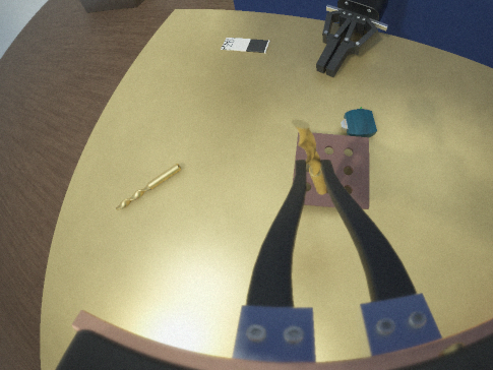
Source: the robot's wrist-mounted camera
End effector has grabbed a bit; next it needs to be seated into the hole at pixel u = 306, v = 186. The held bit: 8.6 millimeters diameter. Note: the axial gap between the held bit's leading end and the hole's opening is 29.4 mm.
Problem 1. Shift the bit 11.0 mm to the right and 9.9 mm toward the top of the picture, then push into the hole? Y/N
No. That move goes the wrong way. Tilt the bit's tail end 11° to the right and 4° toward the bottom of the picture, pivoting on its leading end. Move the bit 11.0 mm to the left and 9.9 mm toward the top of the picture. Then push it straight in.
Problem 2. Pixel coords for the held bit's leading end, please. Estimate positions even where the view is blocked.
(322, 189)
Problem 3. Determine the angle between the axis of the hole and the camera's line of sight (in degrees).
14°
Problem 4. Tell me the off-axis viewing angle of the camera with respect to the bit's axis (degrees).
18°
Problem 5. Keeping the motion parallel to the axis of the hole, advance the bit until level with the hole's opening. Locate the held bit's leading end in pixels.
(318, 197)
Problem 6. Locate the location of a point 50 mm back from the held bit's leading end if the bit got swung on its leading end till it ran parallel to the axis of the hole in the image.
(330, 169)
